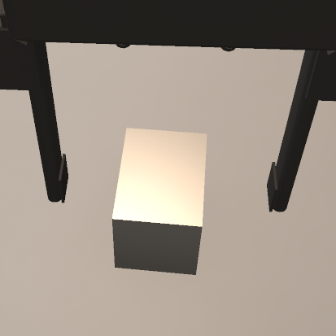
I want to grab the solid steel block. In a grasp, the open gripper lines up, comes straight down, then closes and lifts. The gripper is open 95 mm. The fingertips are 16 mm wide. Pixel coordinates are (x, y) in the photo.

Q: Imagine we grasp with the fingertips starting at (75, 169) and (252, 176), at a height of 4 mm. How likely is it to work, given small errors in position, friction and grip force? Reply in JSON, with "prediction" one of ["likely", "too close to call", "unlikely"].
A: {"prediction": "too close to call"}
